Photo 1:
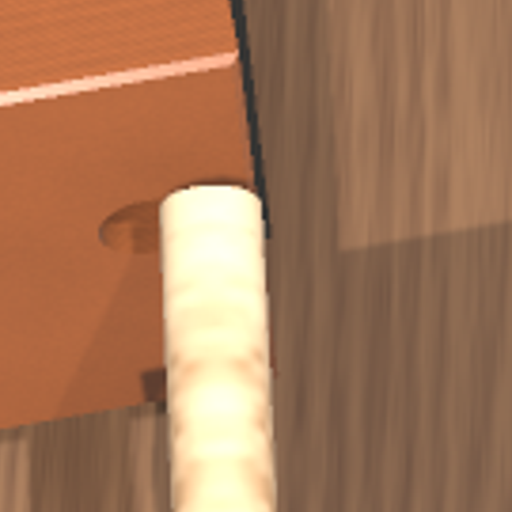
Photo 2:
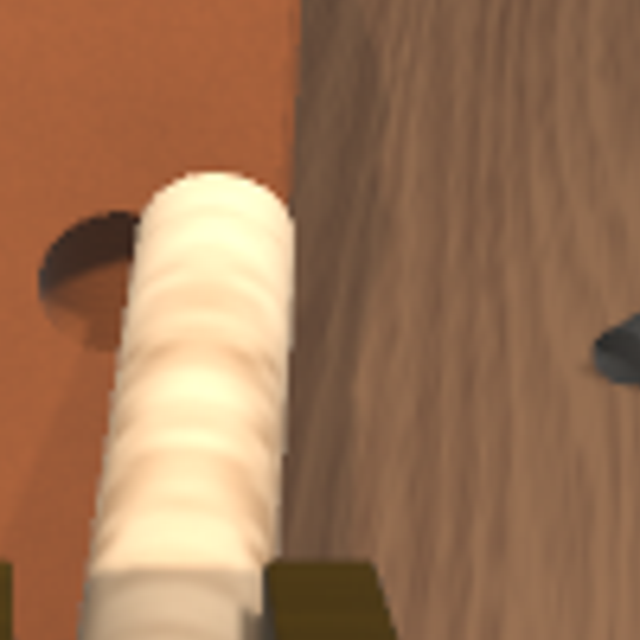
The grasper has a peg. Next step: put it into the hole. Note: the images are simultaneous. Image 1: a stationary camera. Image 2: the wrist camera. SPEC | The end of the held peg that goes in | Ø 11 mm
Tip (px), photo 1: (210, 207)
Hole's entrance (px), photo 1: (150, 226)
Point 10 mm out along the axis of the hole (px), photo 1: (164, 307)
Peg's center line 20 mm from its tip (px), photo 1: (218, 380)
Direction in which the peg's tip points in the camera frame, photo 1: [-0.05, -0.87, 0.48]
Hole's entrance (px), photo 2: (118, 283)
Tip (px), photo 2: (216, 241)
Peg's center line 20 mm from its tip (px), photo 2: (198, 412)
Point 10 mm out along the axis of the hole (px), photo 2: (123, 356)
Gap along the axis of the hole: 1.3 mm
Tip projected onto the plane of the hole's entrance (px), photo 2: (215, 232)
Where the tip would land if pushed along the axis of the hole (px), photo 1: (208, 197)
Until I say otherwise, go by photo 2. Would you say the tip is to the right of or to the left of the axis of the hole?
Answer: Right
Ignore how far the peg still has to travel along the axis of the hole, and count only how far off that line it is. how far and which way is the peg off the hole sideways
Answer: 7.1 mm right
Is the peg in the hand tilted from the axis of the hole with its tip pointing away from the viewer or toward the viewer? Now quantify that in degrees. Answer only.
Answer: Toward, 4°
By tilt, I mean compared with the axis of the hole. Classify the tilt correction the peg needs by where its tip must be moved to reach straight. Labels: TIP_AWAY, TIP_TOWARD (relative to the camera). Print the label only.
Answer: TIP_AWAY
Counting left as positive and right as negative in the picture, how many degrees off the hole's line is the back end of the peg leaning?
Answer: 8°
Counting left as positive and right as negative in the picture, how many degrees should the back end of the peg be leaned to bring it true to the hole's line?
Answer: -8°
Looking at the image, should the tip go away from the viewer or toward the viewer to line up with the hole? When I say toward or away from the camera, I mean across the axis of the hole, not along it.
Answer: Away
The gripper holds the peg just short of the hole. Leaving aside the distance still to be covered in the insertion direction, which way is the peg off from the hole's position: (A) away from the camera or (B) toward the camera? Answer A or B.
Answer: B
